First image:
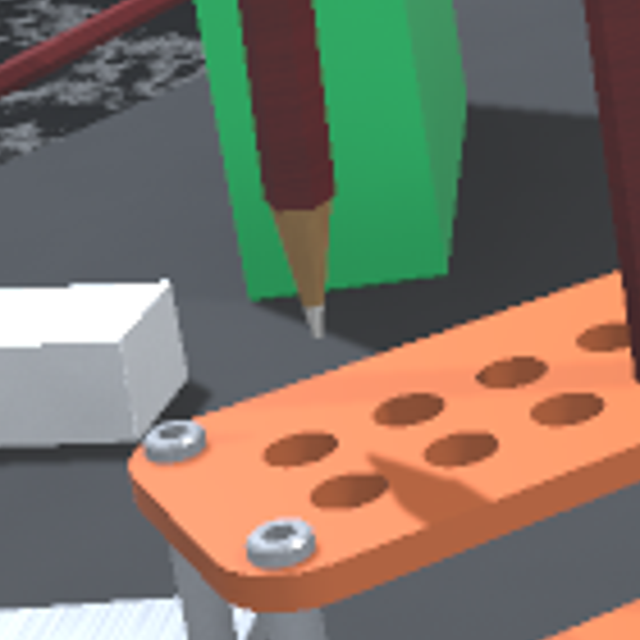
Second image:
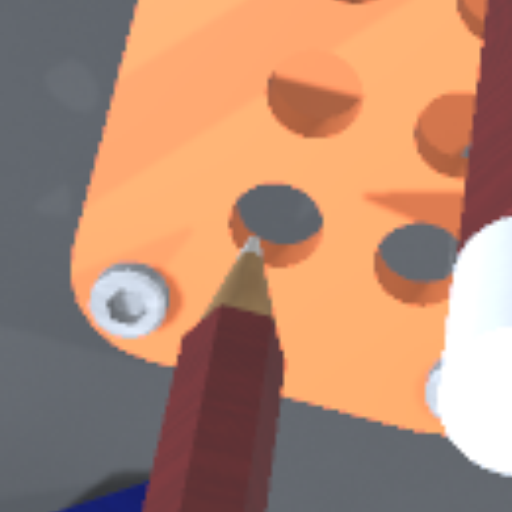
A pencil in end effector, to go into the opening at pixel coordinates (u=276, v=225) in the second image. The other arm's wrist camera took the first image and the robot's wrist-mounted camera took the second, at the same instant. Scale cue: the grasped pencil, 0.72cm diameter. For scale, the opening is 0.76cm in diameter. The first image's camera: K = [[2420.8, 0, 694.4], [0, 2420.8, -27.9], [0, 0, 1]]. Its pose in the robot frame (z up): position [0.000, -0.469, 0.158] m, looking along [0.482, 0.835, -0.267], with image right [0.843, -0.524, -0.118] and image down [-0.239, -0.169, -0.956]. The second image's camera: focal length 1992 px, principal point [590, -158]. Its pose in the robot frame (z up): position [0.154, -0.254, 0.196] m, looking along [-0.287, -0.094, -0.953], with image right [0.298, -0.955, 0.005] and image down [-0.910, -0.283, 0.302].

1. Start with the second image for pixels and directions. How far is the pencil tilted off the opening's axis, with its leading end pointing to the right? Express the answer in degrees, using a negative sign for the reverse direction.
-3.7
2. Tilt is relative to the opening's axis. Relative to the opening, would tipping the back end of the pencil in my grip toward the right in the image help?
No
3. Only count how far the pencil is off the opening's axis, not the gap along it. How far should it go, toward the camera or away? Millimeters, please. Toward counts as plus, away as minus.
-4 mm
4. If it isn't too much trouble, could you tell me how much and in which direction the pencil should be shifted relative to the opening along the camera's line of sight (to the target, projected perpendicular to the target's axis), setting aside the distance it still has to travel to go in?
4 mm away from the camera
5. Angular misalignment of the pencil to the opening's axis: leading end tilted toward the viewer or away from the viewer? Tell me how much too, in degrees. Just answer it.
1.3° away
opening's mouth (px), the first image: [300, 449]
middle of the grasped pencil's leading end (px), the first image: [317, 337]
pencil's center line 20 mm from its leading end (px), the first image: [294, 152]
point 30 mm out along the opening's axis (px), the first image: [250, 168]
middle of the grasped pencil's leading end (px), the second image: [253, 239]
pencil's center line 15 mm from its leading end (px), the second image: [234, 348]
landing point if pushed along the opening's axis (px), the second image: [274, 175]
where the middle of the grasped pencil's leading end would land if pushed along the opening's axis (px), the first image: [334, 431]
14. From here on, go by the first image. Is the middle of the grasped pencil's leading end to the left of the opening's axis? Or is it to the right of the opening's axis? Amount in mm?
4 mm right
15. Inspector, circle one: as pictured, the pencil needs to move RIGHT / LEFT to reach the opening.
Left
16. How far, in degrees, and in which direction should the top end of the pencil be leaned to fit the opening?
2.4° to the left
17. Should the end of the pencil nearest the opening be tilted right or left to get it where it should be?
right
